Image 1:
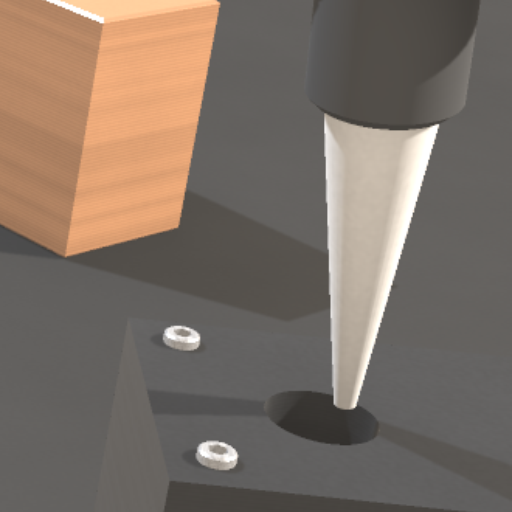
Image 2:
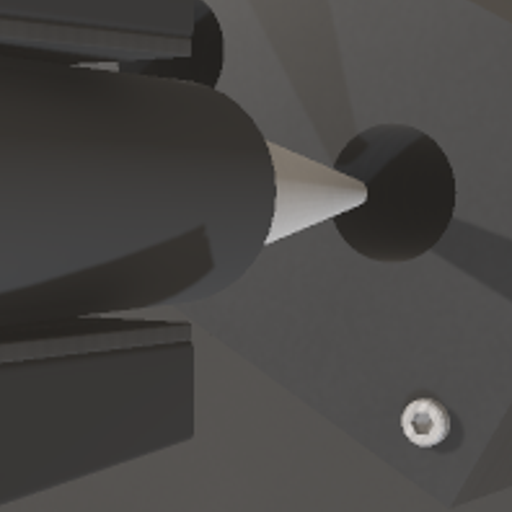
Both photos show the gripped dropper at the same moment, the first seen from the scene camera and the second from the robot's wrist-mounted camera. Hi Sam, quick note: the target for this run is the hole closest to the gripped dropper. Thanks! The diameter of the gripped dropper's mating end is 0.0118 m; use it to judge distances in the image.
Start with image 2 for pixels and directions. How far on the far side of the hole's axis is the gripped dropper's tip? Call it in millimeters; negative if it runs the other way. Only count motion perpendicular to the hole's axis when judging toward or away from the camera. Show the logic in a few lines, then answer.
Image 2: tip at x=354, y=192, hole at x=390, y=193
Image 1: tip at x=344, y=403, hole at x=321, y=417
Let g be the gap along the axis, d the offset away from image 2's camera, and s the offset downward in image 2
s ≈ 0.0 mm
In image 2 it looks 3.1 mm out along the axis: 0.44 g + 0.9 d = 3.1
In image 1 it looks 2.0 mm out along the axis: 0.9 g + 0.31 d + 0.3 s = 2.0
Solving: g = 1.2 mm, d = 2.8 mm
So: 2.8
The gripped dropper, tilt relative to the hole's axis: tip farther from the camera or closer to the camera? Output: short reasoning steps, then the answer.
If it were straight, the gripped dropper would be seen about 27° from end-on
It's seen about 20° from end-on
Its rear end leans 27 - 20 = 7° closer to the camera, so its tip points farther from the camera
So: Farther
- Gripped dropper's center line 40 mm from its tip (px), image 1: x=388, y=61
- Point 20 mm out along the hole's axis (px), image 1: x=359, y=249
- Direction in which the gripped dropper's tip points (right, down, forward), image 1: [0.02, 0.89, 0.46]
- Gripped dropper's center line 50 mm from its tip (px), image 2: x=79, y=191
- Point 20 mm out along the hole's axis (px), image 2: x=277, y=193
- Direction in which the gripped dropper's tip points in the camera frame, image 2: [0.51, -0.03, 0.86]
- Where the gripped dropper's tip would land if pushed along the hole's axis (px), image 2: x=360, y=192
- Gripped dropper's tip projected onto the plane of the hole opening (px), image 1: x=342, y=413
